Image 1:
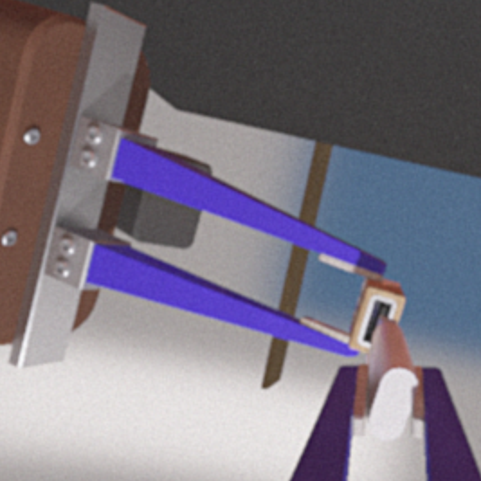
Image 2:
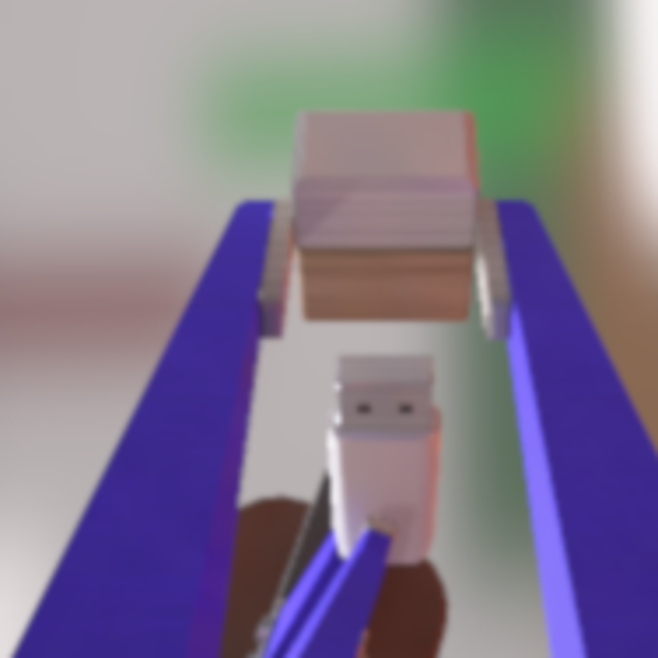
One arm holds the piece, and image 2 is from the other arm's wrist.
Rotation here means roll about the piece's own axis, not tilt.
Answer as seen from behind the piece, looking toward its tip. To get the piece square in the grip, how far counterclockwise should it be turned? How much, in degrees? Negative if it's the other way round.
16.4

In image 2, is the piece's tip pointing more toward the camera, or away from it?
toward
